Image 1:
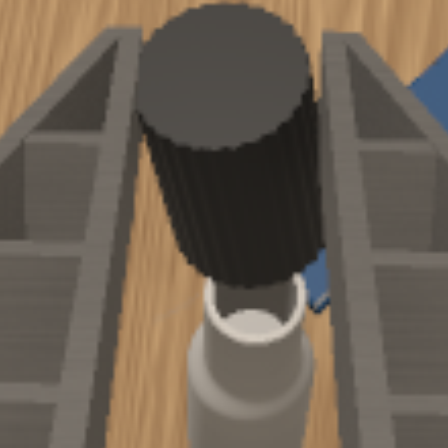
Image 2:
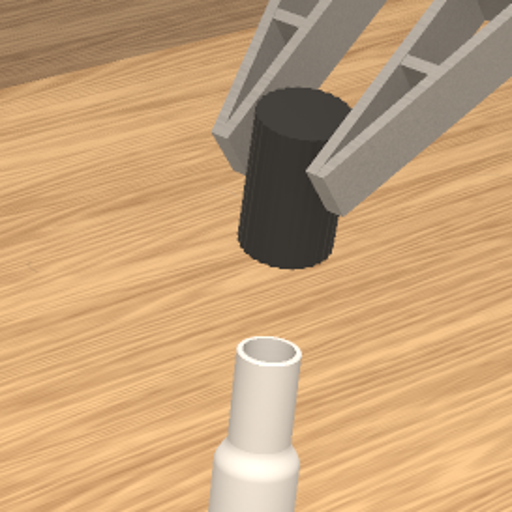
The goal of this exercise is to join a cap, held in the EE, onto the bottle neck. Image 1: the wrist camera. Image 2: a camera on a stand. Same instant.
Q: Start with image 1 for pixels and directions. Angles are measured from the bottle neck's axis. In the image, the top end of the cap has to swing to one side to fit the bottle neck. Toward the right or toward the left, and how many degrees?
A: Toward the right, 9°
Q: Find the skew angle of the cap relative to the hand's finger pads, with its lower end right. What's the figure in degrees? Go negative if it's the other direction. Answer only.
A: 8
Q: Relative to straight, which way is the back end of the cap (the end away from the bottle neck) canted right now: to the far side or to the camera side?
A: Far side
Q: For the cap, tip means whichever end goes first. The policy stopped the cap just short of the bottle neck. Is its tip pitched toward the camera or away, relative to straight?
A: Its tip is pitched toward the camera.
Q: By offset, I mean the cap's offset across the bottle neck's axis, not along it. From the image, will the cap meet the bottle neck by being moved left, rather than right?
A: No
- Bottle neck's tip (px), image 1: [255, 294]
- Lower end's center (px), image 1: [253, 217]
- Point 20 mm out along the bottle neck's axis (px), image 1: [259, 229]
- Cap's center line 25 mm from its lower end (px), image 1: [223, 89]
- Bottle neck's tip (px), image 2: [269, 350]
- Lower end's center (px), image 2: [285, 241]
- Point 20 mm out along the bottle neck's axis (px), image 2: [280, 255]
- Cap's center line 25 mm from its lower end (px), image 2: [303, 127]
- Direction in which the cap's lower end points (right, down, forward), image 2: [-0.07, 0.74, 0.66]
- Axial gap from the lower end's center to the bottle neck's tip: 23.2 mm
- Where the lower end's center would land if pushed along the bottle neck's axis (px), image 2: [272, 351]
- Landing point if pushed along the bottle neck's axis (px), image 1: [248, 294]
